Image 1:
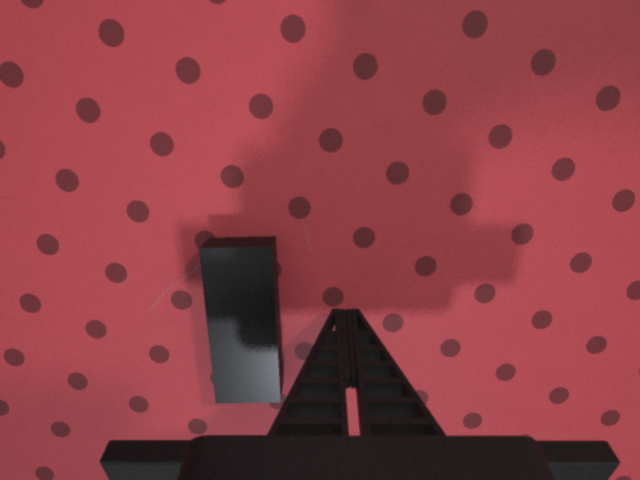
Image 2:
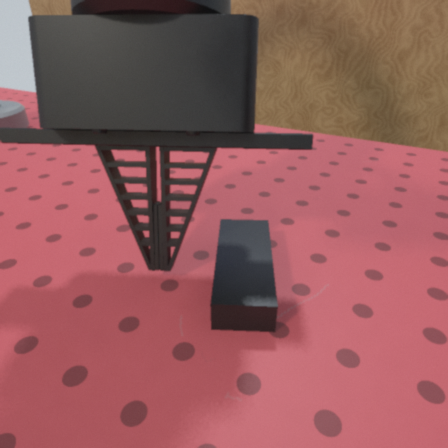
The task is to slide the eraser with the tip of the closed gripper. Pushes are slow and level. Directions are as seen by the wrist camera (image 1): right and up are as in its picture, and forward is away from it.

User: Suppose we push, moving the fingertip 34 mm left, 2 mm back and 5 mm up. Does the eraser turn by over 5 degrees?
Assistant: Yes.
